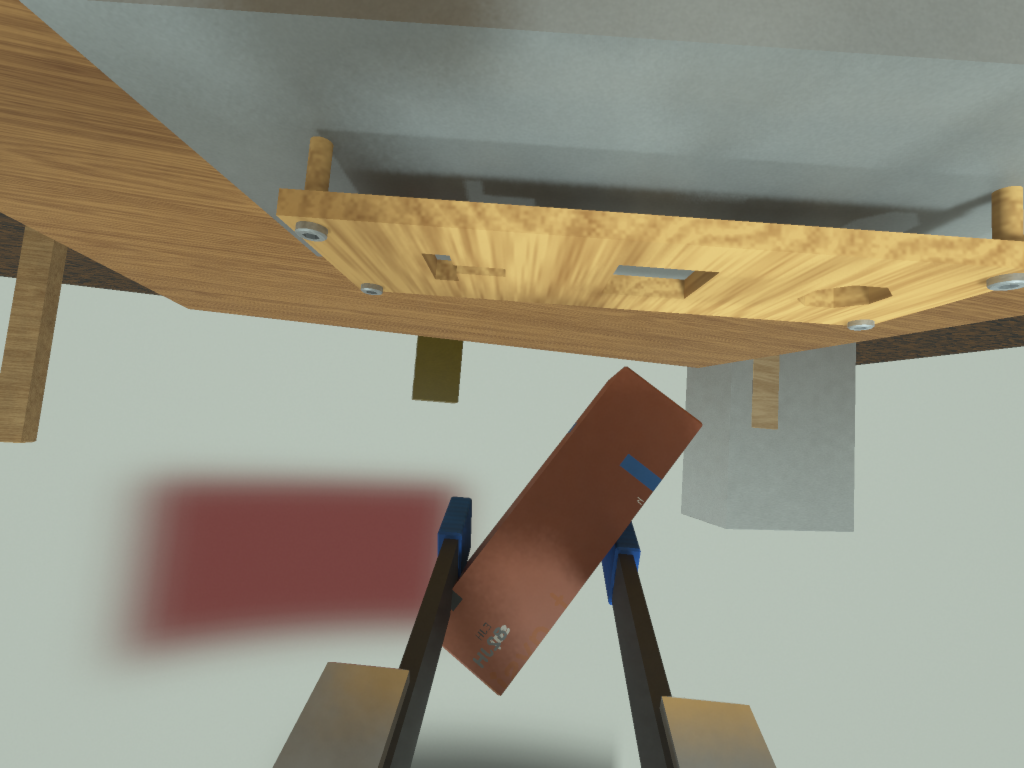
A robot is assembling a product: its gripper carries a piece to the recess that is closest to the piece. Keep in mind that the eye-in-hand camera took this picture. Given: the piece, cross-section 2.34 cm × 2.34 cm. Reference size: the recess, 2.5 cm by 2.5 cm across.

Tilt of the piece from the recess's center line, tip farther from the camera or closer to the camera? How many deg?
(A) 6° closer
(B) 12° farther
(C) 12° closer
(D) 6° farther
B
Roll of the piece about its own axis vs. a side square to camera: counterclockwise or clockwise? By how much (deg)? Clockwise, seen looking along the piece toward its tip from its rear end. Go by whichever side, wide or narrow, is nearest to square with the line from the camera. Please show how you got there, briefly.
Across its tip, its midline runs from (618, 373) to (685, 424)
Square to the camera, that would run from (617, 374) to (687, 423)
So it's rolled about 8° clockwise
=> clockwise, 8°
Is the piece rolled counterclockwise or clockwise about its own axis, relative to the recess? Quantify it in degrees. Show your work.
Across its tip, its midline runs from (618, 373) to (685, 424)
Matched to the recess, that would run from (619, 373) to (685, 424)
So it's rolled about 2° counterclockwise
=> counterclockwise, 2°
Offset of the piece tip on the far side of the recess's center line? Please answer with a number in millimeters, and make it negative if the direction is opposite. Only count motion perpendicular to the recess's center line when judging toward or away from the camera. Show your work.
Tip at (652, 398), recess at (654, 283)
Gap along the axis ≈ 31.5 mm
Pushed straight in, it lands at (657, 284)
Its miss has a component of 0.8 px farther from the camera
Scale that way ≈ 1.13 px/mm
Offset = 0.8 / 1.13 = 0.7 mm
=> +0.7
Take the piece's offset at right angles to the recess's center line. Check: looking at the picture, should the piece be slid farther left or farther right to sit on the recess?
Farther left
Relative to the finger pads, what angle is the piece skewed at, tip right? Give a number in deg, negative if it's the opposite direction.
+34
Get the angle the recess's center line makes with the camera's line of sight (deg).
72°
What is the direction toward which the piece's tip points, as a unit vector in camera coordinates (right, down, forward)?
[0.62, -0.78, 0.09]
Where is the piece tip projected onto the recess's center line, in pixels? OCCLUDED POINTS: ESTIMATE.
(648, 398)
